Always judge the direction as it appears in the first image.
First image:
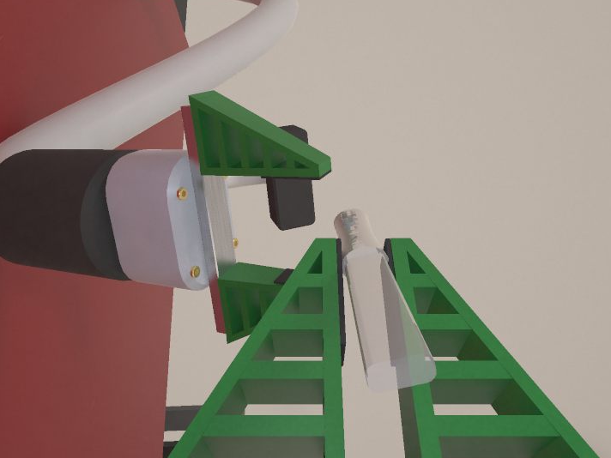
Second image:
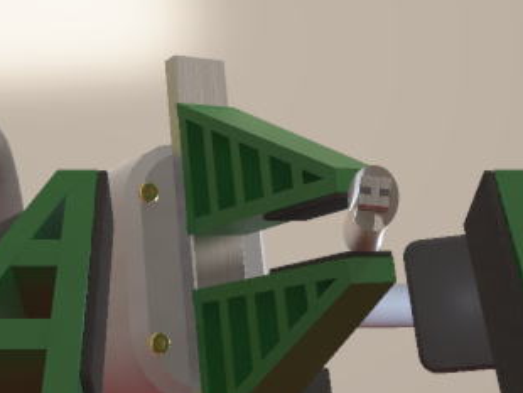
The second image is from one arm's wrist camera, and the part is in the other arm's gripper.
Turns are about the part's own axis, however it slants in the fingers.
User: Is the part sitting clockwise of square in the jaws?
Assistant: no
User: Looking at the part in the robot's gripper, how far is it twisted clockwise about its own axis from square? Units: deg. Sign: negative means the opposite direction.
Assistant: -13
